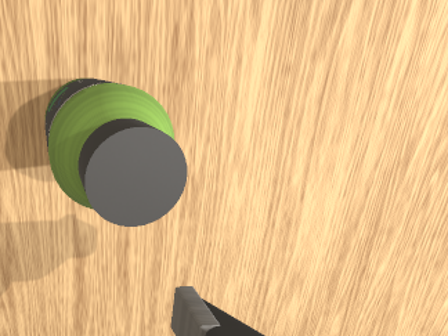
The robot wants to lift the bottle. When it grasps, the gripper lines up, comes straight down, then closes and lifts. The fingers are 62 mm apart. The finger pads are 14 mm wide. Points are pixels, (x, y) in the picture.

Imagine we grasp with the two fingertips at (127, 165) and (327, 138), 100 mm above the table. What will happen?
A finger hits the bottle on the way in.
